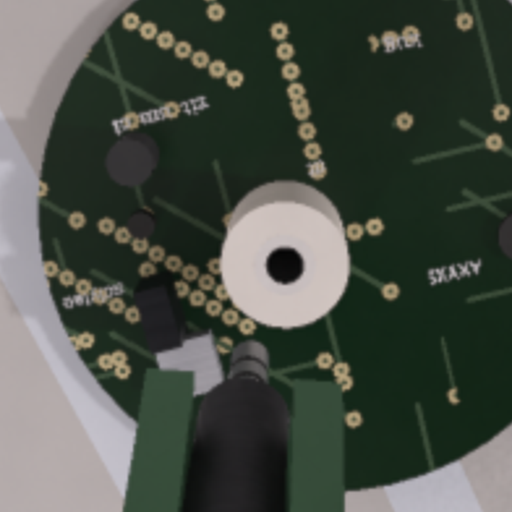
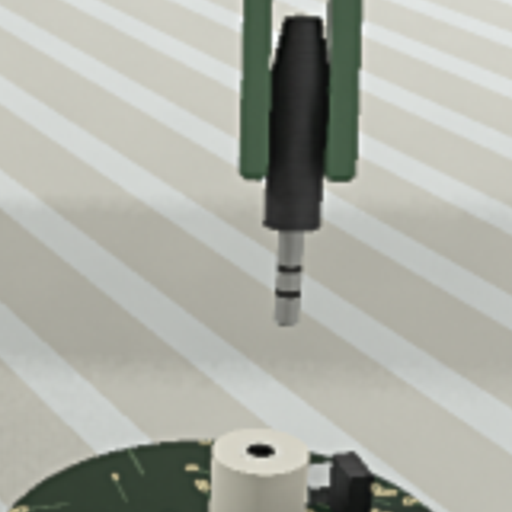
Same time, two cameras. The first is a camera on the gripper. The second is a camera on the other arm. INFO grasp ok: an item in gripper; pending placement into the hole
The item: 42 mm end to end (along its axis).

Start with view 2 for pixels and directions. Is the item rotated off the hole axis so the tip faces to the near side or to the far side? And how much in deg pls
7° to the near side

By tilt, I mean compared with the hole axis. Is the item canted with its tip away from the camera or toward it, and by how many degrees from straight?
Tip toward the camera, 7°

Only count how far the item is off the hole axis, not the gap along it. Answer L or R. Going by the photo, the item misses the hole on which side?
R

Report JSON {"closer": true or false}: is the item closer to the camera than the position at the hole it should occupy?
{"closer": false}

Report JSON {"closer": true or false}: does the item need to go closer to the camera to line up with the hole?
{"closer": true}
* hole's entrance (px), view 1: (285, 265)
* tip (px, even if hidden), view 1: (250, 356)
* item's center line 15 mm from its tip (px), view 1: (243, 424)
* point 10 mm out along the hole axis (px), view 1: (284, 286)
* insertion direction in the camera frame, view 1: [0.11, -0.36, 0.92]
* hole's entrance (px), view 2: (260, 450)
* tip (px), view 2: (286, 324)
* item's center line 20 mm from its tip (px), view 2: (294, 181)
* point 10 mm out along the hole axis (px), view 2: (264, 386)
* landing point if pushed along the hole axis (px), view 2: (280, 433)
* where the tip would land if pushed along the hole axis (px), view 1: (255, 312)
